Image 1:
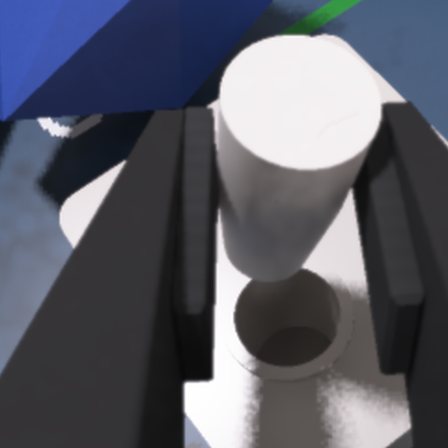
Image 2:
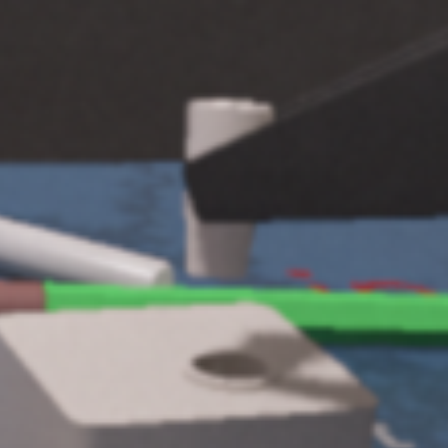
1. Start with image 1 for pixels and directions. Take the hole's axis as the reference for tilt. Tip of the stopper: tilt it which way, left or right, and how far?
11.0° to the right

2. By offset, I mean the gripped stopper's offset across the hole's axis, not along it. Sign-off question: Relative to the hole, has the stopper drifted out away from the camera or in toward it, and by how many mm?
Out away from the camera, 3.4 mm
